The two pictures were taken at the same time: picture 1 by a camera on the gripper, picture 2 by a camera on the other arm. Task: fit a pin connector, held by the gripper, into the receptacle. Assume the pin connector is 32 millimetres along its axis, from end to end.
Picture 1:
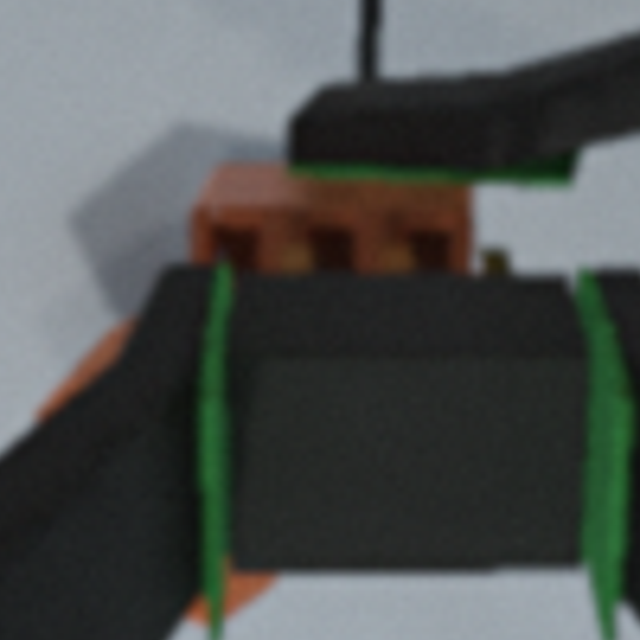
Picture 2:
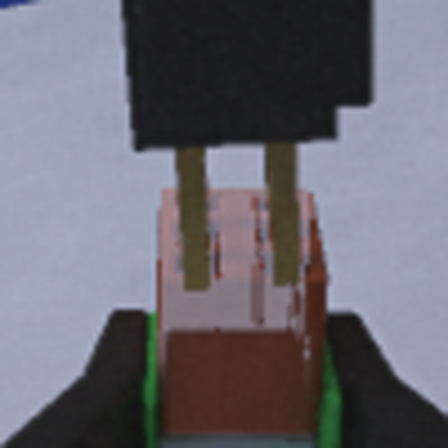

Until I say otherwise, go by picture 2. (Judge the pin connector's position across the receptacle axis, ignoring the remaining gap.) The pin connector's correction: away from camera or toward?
Away from the camera.

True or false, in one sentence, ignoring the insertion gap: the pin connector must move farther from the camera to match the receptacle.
True, it must move farther from the camera.

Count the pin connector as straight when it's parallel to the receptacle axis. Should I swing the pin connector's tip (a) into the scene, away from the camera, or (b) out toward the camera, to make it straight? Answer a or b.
b

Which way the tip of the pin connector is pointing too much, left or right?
It points too much to the right.

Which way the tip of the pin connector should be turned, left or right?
It should be turned to the left.

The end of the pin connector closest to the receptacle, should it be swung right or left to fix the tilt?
It should be swung left.
